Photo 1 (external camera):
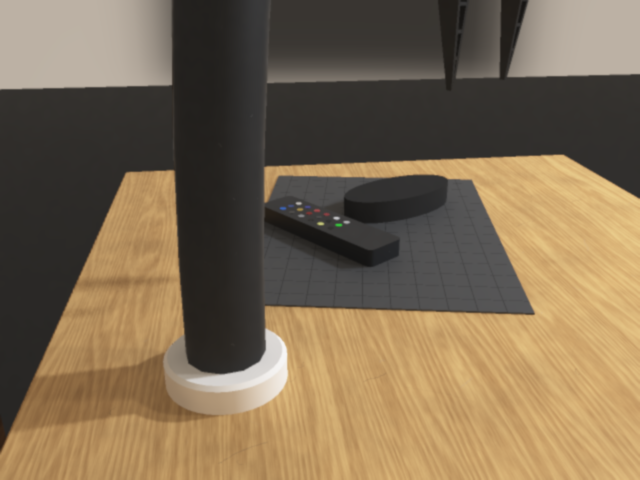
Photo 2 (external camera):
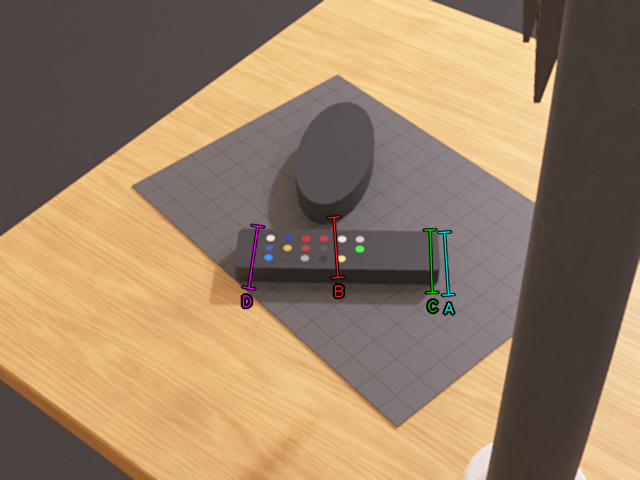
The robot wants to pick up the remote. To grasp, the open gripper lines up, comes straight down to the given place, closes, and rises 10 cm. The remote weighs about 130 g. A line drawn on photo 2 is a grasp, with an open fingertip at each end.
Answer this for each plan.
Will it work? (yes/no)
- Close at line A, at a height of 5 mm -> no
